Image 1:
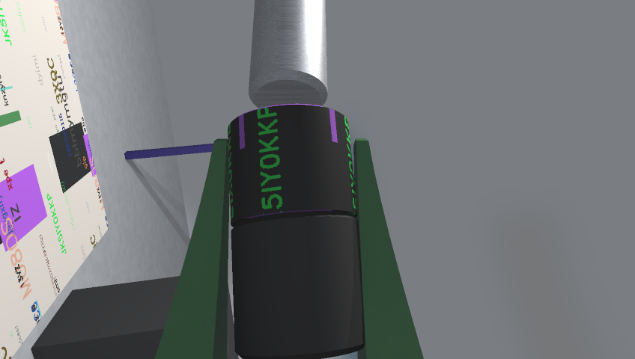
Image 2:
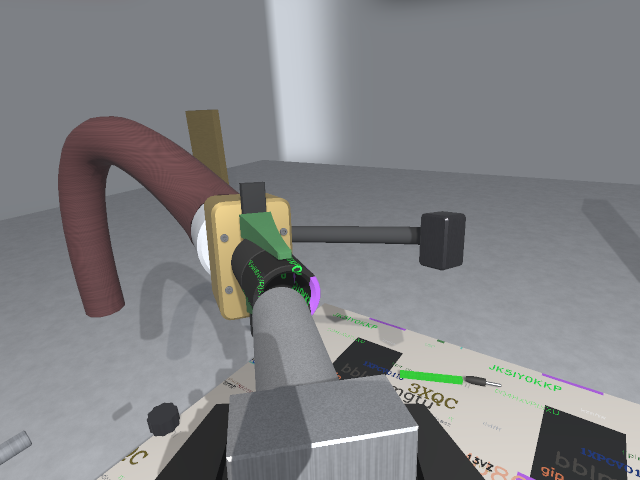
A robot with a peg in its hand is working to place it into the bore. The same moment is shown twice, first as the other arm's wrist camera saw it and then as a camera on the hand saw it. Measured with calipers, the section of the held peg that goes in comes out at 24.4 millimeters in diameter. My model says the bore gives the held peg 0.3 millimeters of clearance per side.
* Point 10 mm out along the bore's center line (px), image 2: (294, 307)
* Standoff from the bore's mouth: 12 mm
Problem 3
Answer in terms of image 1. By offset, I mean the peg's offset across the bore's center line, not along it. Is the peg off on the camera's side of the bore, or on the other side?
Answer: the other side
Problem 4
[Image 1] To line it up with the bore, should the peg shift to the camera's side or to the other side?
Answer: the camera's side
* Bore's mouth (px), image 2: (288, 299)
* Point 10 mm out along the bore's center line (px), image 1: (286, 95)
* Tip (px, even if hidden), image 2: (280, 311)
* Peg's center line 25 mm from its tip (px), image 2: (286, 337)
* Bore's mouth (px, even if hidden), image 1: (288, 127)
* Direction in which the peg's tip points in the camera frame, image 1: [0.01, 0.90, -0.43]
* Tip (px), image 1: (288, 100)
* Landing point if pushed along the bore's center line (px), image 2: (272, 301)
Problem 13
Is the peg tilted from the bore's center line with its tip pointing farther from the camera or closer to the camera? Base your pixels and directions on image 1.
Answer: Closer
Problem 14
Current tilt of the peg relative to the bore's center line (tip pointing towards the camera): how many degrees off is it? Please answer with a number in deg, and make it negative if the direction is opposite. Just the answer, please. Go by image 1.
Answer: 11
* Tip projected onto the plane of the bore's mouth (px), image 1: (290, 136)
